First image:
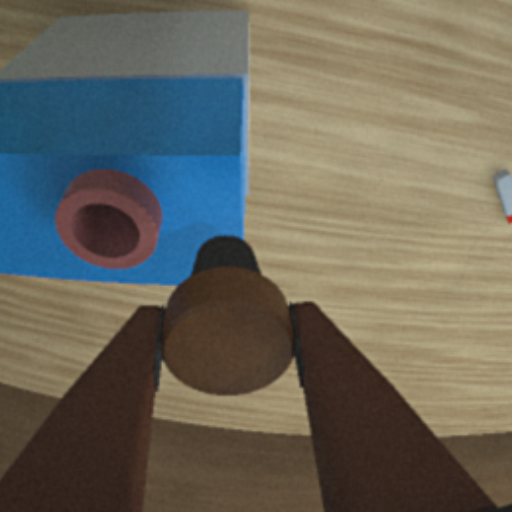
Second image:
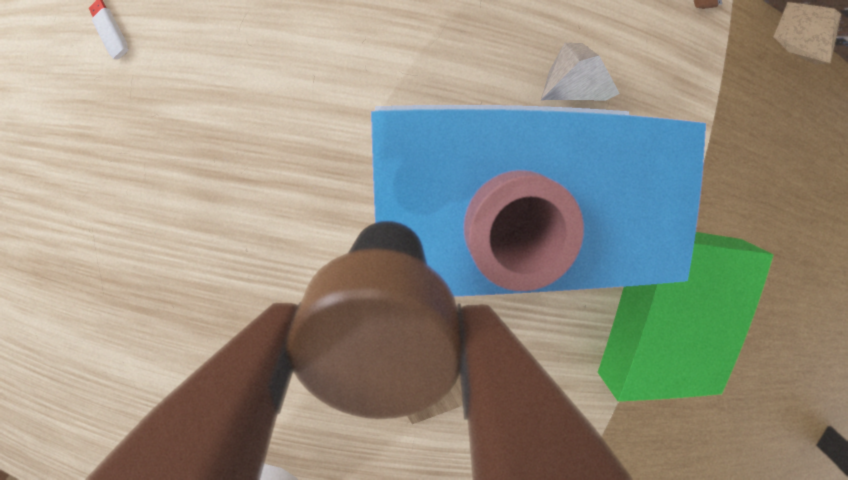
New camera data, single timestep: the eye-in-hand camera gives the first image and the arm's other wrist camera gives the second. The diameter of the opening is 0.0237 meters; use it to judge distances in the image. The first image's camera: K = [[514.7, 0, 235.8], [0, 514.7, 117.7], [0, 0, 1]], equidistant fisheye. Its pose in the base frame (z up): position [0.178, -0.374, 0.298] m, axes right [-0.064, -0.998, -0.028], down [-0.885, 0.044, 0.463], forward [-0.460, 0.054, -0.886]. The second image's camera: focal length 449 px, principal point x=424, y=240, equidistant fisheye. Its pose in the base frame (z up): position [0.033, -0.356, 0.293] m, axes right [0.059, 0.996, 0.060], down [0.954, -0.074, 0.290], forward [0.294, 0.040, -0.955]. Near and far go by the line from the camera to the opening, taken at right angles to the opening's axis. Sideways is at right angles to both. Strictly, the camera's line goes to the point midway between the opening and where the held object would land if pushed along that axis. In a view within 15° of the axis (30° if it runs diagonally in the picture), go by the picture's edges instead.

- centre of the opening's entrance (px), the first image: x=105, y=231
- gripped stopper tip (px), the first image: x=225, y=260
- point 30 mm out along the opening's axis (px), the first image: x=82, y=297
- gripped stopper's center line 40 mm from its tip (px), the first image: x=228, y=349
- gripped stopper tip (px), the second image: x=388, y=252
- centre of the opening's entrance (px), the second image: x=528, y=236
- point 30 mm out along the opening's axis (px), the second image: x=564, y=272
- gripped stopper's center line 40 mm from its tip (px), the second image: x=373, y=358
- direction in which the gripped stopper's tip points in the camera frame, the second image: [0.00, -0.46, 0.89]
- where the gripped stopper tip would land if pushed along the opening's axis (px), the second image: x=389, y=239
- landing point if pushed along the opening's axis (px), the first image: x=227, y=235

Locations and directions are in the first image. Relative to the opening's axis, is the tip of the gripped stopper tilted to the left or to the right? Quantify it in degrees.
left, 0.8 degrees

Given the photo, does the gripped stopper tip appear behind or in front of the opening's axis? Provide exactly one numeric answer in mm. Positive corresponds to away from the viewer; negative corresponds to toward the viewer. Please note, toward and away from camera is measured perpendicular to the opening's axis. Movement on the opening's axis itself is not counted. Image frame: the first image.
-10.1

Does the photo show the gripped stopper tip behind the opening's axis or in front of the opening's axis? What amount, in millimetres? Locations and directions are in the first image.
in front, 10.1 mm

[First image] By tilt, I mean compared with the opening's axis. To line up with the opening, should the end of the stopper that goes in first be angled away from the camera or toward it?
toward
